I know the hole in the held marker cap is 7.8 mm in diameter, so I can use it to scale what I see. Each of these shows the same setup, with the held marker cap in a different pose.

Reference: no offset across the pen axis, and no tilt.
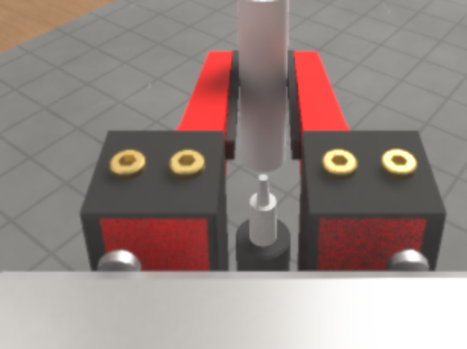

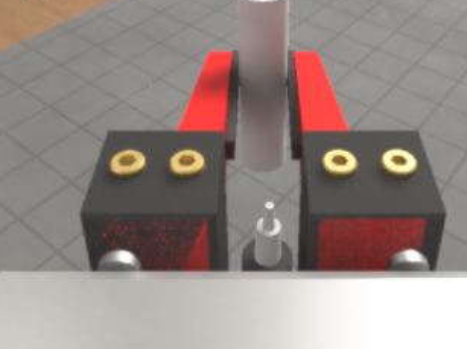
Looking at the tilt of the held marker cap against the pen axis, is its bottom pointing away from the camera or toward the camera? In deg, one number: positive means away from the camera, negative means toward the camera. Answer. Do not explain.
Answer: -2
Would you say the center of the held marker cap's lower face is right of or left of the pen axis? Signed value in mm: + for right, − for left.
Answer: -2.1
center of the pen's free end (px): [269, 205]

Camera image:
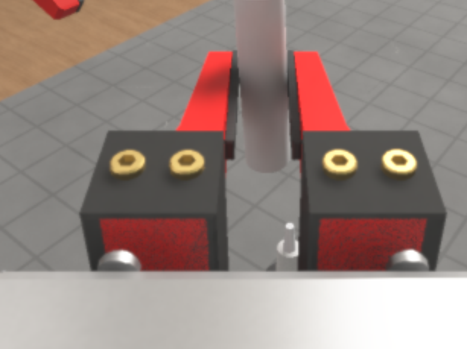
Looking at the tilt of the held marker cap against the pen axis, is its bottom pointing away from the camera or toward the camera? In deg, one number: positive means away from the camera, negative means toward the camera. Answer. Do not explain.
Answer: 1
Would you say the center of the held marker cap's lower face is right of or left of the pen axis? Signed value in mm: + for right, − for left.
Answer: -5.8
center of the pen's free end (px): [289, 225]

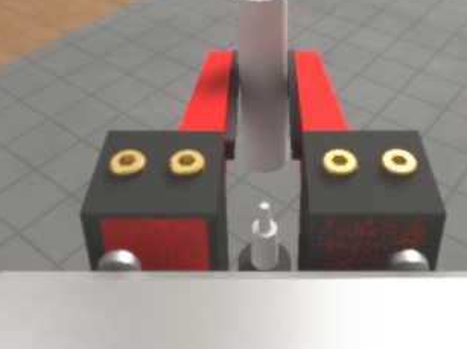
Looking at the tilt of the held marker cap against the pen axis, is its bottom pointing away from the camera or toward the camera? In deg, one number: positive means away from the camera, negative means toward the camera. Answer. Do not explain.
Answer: -1
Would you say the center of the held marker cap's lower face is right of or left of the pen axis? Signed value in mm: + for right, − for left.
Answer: 0.3
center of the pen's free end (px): [264, 205]

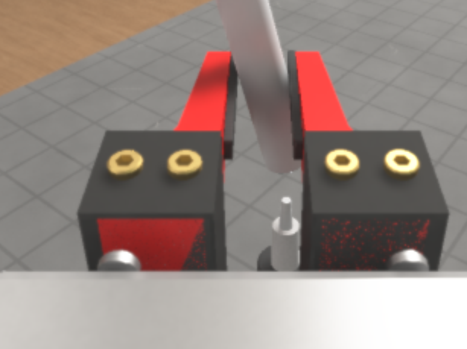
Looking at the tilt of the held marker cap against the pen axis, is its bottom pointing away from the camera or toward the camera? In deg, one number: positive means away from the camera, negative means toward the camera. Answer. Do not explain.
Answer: -1
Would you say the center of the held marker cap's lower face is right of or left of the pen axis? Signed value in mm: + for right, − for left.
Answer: 0.0
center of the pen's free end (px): [286, 200]

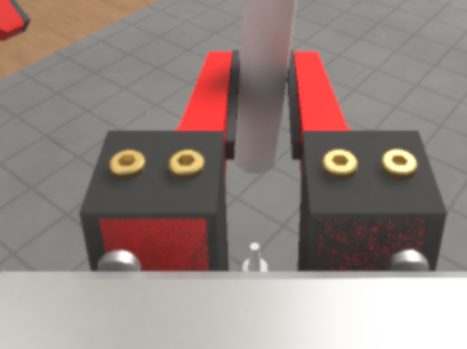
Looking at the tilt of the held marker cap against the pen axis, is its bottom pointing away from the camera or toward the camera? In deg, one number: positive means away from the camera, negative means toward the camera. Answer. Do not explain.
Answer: -3
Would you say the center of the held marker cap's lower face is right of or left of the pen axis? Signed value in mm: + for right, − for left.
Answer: 0.1
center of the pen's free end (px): [254, 246]

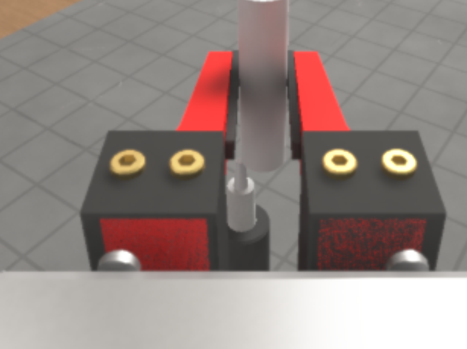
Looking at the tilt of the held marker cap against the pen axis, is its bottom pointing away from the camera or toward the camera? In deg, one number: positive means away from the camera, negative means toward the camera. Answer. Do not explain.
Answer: 0
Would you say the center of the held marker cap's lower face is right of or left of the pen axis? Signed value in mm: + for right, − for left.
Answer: 5.4
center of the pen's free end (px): [240, 160]

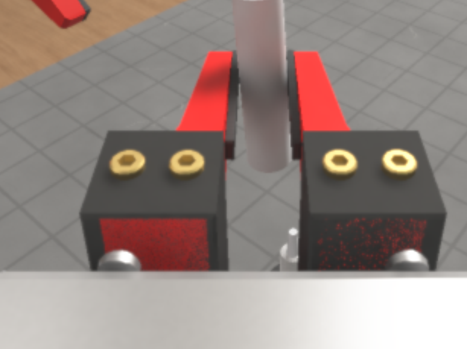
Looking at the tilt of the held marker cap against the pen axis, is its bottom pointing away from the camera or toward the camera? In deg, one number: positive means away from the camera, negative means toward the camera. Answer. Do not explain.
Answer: -1
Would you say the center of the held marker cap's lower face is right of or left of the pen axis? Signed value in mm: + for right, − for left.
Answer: -6.4
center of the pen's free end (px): [293, 231]
